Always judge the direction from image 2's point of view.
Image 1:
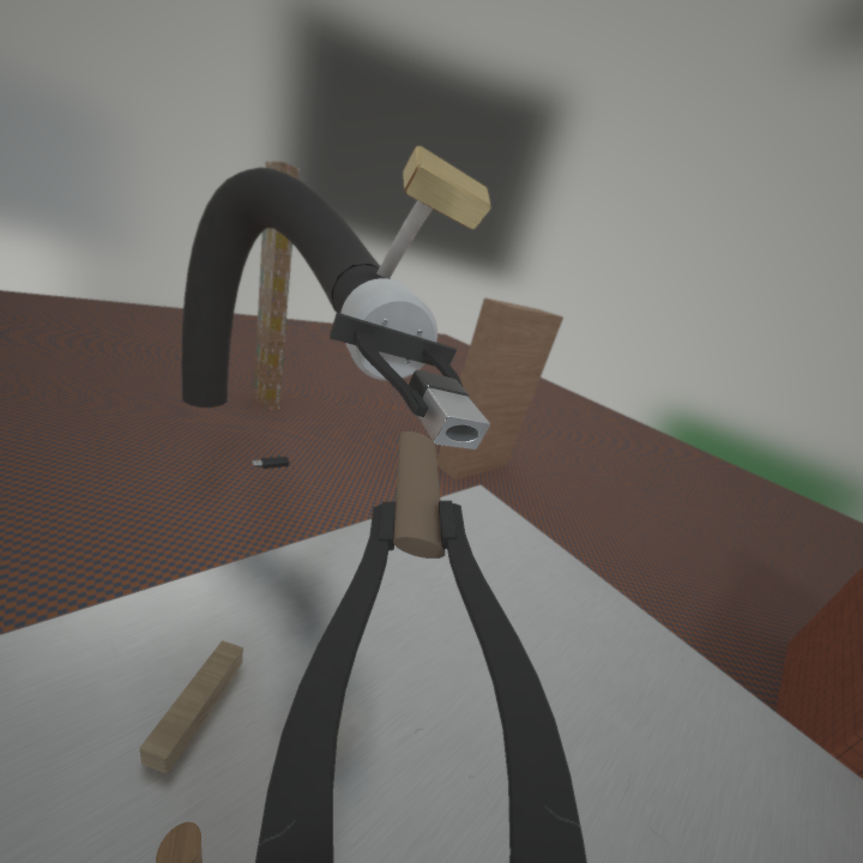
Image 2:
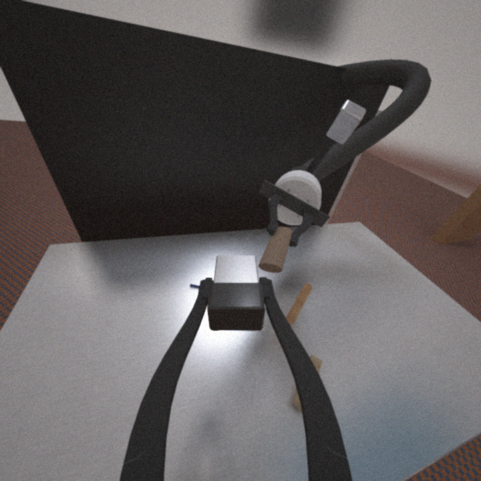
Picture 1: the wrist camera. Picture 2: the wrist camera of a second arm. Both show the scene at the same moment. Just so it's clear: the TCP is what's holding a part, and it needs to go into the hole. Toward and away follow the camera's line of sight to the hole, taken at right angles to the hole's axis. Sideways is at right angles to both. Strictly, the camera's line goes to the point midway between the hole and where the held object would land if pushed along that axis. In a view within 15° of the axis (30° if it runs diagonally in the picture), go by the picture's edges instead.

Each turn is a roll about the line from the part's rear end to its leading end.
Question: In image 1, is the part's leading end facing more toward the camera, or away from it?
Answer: away
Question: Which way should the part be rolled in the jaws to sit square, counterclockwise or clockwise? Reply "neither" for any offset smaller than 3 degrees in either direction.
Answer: clockwise
